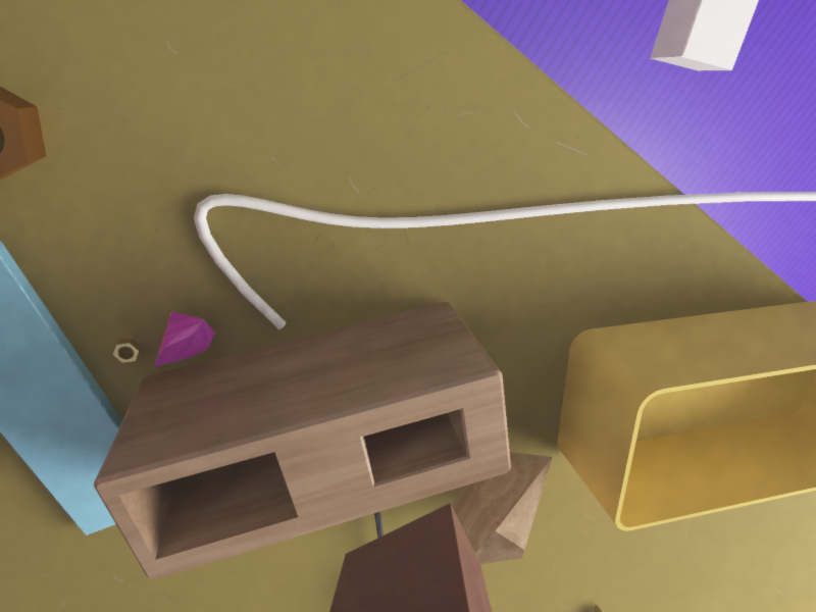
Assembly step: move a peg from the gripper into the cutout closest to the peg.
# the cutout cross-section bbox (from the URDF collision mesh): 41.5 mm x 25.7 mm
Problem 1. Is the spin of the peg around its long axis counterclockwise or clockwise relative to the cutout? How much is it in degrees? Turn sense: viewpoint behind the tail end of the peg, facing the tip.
14.3° counterclockwise
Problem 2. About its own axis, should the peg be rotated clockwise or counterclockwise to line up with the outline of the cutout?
clockwise
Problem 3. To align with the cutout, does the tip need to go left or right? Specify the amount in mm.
13.8 mm right
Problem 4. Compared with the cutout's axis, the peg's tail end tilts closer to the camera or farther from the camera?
closer
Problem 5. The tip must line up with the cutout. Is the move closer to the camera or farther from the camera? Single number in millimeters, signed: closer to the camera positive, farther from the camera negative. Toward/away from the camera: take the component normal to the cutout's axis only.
-4.1
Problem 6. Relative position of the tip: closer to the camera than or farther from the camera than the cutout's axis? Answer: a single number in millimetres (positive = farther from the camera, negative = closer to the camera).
-4.1
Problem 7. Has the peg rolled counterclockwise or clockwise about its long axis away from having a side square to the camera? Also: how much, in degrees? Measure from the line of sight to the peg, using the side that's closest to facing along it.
26.7° counterclockwise
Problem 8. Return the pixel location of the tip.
(412, 558)
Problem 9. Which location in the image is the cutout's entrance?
(417, 448)
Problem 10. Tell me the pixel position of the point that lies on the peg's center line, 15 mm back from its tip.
(412, 584)
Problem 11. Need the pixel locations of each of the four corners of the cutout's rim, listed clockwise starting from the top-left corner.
(362, 438), (461, 410), (467, 457), (374, 484)
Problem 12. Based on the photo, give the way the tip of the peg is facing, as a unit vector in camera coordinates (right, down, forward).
[0.01, -0.01, 1.00]
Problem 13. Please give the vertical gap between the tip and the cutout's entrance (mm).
51.9
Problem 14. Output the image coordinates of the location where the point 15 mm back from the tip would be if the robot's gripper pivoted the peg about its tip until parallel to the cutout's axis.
(424, 601)
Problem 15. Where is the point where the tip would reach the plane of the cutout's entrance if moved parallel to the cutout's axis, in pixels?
(383, 451)
